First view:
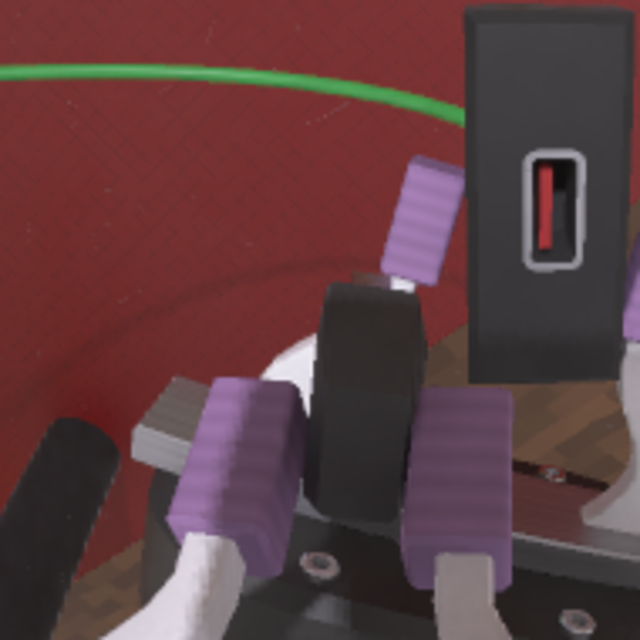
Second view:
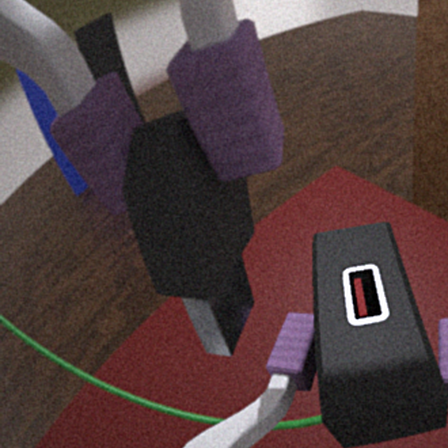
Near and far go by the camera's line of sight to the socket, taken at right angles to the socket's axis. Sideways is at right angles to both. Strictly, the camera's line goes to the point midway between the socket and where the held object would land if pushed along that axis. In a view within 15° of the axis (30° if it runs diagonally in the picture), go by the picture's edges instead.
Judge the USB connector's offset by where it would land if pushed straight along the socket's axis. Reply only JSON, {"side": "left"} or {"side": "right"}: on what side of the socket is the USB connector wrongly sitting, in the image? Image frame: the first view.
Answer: {"side": "left"}

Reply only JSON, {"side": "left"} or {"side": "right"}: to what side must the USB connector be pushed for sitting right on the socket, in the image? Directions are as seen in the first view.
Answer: {"side": "right"}

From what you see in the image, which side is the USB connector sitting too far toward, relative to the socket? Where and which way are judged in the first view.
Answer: The left

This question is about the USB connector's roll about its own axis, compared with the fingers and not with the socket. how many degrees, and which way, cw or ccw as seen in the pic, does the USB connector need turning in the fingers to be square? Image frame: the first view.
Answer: 9° ccw

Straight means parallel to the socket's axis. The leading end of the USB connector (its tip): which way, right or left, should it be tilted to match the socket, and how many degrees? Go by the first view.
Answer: Right, 7°

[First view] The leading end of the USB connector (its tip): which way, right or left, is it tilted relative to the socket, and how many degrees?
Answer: Left, 7°

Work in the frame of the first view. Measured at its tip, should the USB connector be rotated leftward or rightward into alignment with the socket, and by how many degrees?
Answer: Rightward, 7°

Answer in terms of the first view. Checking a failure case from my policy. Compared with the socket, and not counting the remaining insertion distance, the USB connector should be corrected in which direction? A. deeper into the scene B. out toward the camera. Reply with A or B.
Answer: B

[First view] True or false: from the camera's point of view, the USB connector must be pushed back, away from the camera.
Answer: False

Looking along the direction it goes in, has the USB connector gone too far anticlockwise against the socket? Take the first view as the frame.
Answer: No

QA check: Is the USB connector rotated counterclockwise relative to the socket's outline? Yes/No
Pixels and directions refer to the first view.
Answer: No

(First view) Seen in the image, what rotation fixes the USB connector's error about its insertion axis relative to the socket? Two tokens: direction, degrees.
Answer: anticlockwise 10

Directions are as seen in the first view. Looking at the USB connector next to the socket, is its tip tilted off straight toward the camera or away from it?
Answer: Its tip is tilted off away from the camera.

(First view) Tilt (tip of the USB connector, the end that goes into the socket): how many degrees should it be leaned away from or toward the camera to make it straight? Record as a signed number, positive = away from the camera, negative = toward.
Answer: -7°

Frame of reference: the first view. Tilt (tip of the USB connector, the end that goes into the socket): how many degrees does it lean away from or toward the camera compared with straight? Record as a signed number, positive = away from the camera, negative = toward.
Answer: 7°
